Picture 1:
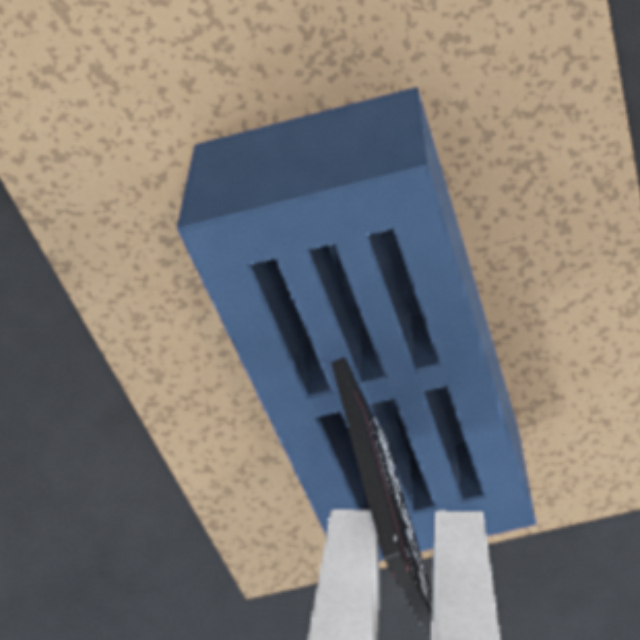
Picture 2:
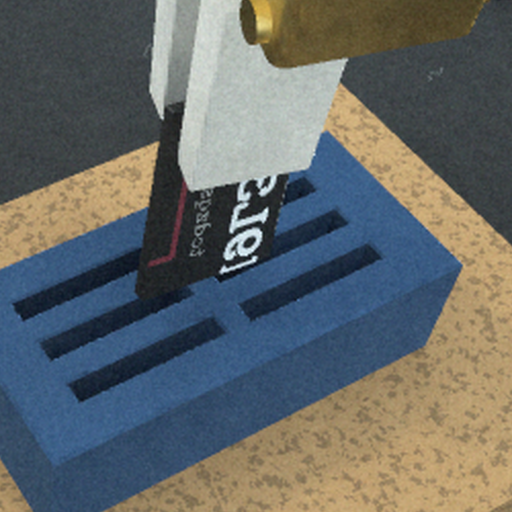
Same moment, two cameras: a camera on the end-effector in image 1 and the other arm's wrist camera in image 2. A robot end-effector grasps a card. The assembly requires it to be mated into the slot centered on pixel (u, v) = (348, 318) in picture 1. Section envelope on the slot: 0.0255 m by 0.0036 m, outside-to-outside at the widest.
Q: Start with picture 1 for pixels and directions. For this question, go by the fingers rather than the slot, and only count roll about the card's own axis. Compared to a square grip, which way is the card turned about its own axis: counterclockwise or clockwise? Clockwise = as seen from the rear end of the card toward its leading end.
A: Counterclockwise
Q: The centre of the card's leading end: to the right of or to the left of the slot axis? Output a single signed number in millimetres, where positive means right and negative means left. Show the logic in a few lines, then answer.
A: Leading end at [361, 407], slot at [348, 318]
Gap along the axis ≈ 4.2 mm
Pushed straight in, it lands at [361, 387]
Its miss has a component of 11.4 px right
Scale that way ≈ 6.89 px/mm
Offset = 11.4 / 6.89 = 1.7 mm
Answer: 1.7
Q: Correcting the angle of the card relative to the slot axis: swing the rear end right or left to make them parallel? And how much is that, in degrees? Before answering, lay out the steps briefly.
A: Leading end at [361, 407]
30 mm back along its center line: [412, 587]
If it were straight, that would be at [366, 578]
The difference has a component of 46.9 px right
At about 8.02 px/mm, that's 46.9 / 8.02 = 5.8 mm
Its rear end leans asin(5.8 / 30) = 11° that way, so its leading end points left
Answer: Left, 11°
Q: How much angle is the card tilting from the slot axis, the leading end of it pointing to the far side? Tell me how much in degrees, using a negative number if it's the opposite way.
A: -6
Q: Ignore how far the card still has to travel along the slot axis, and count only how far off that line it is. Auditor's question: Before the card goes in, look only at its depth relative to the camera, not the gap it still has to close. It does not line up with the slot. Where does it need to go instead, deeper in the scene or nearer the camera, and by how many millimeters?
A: Nearer the camera, 13.5 mm
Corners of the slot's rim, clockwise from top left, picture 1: [308, 251], [334, 245], [385, 378], [361, 384]
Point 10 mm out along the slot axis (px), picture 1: [349, 365]
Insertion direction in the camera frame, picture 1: [-0.09, -0.57, 0.82]
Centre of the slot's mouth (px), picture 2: [118, 316]
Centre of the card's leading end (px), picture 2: [203, 275]
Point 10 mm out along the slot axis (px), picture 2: [123, 275]
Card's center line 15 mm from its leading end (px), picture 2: [220, 193]
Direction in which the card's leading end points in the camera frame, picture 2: [-0.08, 0.77, 0.63]
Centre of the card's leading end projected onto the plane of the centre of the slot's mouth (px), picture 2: [199, 292]
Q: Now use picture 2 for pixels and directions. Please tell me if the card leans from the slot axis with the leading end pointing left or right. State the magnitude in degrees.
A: Left, 1°
